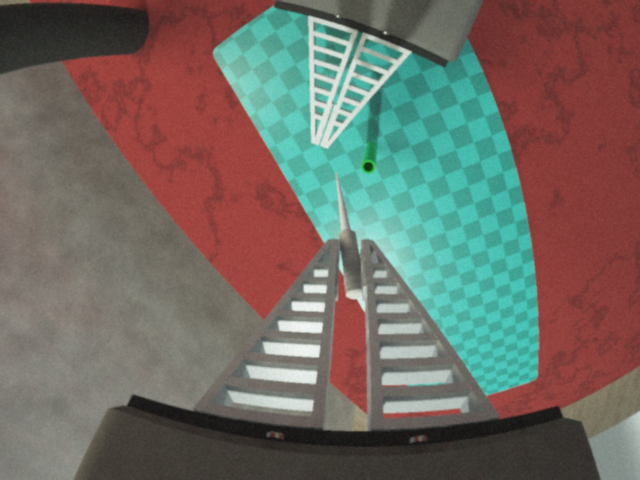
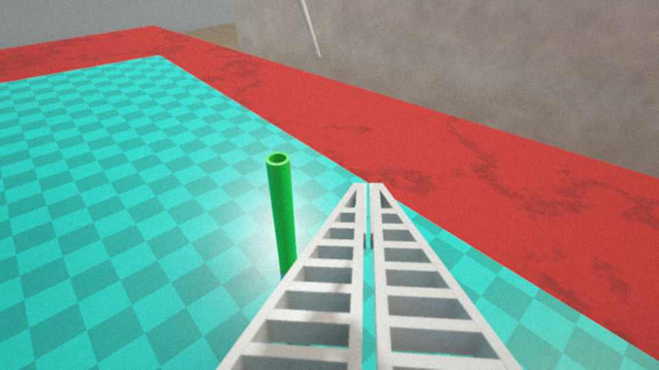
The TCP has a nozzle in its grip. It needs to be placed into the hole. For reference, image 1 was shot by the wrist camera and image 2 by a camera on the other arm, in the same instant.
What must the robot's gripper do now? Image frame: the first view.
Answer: Tilt the nozzle's tail end 21° to the left and 22° nearer to the camera, pivoting on its tip. Move the nozzle 19.1 mm to the right and 2.0 mm further from the camera. Then push it straight in.

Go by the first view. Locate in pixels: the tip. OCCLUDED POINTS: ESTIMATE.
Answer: x=336, y=173

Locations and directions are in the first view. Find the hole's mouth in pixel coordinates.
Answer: x=368, y=166

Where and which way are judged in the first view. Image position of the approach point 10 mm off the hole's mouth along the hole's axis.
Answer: x=367, y=170

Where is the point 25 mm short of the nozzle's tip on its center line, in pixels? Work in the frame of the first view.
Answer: x=341, y=203

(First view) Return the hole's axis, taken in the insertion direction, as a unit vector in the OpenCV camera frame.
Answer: [0.22, -0.49, 0.85]

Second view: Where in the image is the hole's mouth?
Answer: x=277, y=158

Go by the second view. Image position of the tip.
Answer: x=319, y=57

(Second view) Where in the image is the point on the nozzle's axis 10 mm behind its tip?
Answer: x=309, y=28

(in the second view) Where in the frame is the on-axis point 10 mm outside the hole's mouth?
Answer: x=275, y=139

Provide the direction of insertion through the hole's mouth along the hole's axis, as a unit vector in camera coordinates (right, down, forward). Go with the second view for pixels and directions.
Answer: [-0.02, 0.78, 0.62]

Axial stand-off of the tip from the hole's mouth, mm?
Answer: 45.2 mm

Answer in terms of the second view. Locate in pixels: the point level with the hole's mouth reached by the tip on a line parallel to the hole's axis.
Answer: x=319, y=162

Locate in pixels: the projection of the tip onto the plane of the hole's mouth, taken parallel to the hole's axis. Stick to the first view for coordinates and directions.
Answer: x=345, y=156
